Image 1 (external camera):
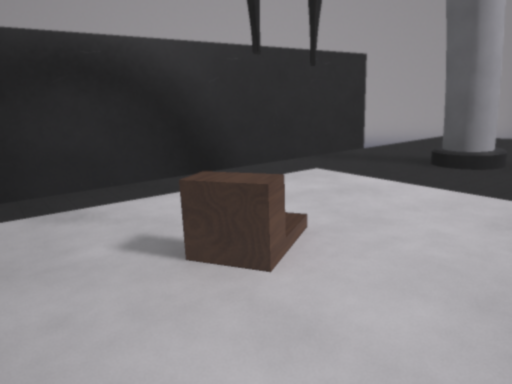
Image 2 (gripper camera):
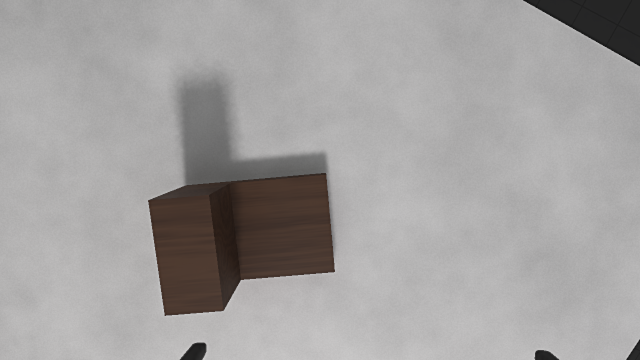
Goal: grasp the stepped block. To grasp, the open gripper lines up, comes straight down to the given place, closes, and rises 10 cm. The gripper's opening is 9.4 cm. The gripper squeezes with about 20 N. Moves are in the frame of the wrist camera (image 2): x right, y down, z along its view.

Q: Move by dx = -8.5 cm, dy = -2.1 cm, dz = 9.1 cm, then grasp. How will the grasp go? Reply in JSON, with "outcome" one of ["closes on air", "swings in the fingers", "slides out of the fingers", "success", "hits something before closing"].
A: {"outcome": "success"}

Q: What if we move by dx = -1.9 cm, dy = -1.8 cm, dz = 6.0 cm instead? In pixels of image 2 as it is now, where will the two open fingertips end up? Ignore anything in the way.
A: (201, 249) and (418, 253)
